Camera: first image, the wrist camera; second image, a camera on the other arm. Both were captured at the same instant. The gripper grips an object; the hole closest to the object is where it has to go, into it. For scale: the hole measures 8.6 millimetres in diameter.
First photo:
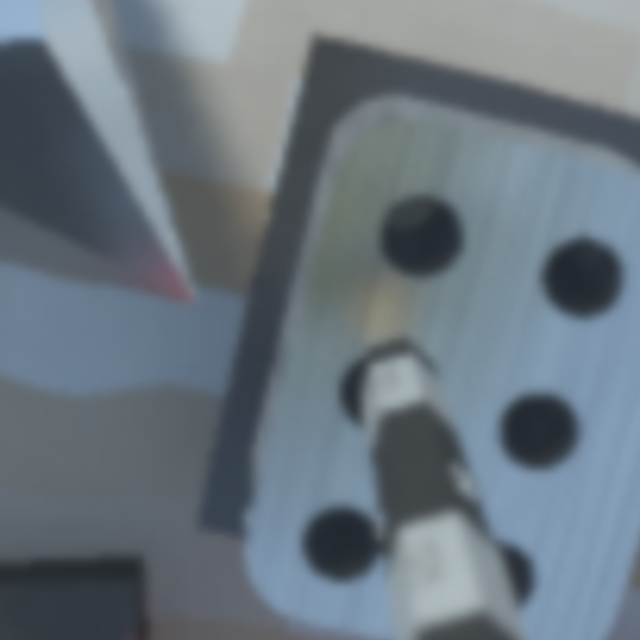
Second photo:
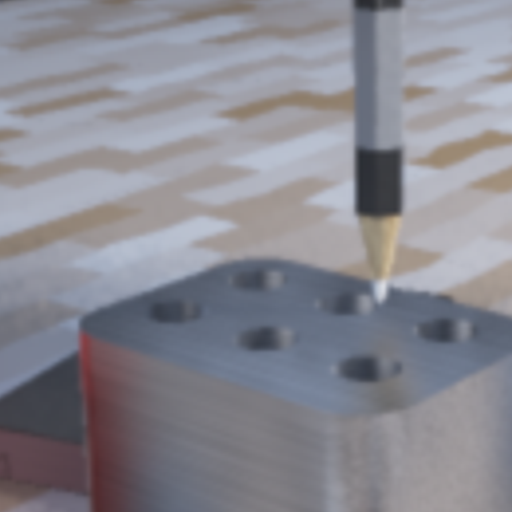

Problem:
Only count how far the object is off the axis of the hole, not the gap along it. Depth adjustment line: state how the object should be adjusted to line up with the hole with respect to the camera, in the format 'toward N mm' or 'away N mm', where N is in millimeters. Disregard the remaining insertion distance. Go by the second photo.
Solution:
away 3 mm

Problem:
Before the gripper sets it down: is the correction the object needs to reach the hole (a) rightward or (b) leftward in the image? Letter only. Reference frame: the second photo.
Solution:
b

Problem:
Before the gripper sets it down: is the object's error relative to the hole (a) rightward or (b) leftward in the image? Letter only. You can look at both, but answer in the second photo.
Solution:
a
